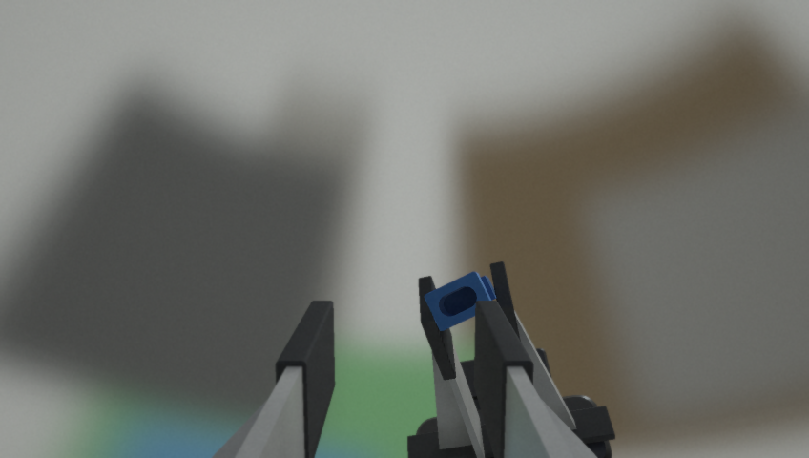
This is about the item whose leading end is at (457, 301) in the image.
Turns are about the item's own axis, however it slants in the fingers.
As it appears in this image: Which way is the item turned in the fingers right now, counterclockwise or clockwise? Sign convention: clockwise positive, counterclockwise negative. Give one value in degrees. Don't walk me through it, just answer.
-14
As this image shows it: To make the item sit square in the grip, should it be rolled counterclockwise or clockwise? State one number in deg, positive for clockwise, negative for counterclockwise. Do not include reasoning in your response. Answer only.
14
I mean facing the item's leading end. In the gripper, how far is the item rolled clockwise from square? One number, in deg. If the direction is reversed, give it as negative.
-14
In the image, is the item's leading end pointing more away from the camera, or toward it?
Toward
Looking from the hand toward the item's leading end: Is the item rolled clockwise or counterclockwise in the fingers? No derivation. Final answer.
Clockwise
